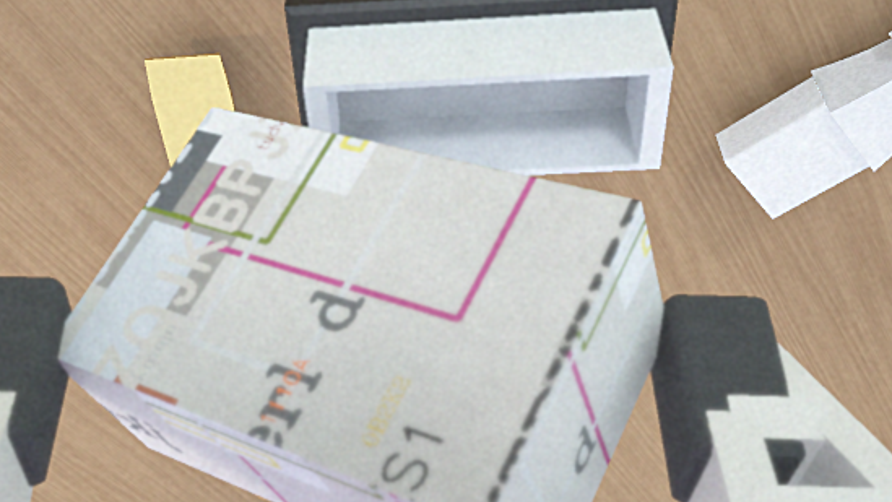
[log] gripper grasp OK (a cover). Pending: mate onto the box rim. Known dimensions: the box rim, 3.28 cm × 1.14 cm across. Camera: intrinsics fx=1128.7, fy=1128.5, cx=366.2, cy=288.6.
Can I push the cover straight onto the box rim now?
No. Swing the cover's tail end 29° right and 18° closer to the camera, pivoting on its leading end. Twist it 11° clockwise, as seen from its tail end. Move the cover 5 mm right and 2 mm farther from the camera. Then push it straight on.
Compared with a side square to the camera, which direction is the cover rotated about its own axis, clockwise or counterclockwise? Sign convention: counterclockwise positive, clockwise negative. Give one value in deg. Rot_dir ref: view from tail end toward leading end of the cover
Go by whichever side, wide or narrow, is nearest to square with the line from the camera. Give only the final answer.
31
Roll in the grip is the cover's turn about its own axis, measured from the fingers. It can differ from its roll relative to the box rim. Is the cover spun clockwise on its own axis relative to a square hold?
No
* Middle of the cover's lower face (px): (434, 212)
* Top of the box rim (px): (486, 128)
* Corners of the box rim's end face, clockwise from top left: (303, 86), (673, 66), (659, 168), (317, 185)
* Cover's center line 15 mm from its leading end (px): (349, 362)
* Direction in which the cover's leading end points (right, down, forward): [0.46, -0.81, 0.36]
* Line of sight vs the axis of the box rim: 37°
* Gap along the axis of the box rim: 14 mm
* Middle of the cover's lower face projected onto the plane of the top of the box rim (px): (430, 114)
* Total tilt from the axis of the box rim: 33°
